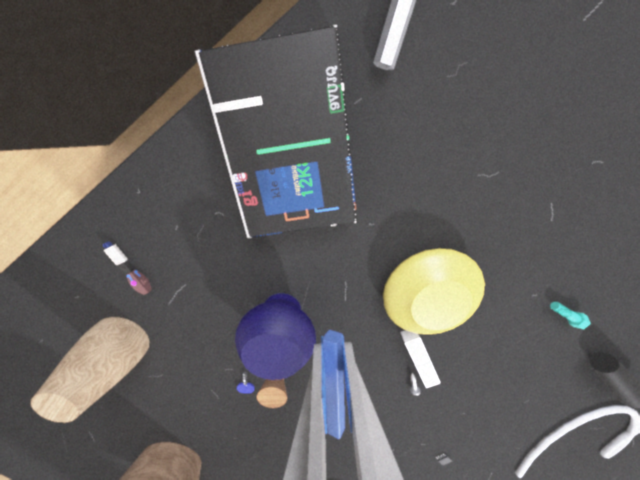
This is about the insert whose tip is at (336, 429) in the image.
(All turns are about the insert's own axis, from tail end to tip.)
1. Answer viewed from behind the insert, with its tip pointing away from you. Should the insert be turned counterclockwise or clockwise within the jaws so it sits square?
counterclockwise
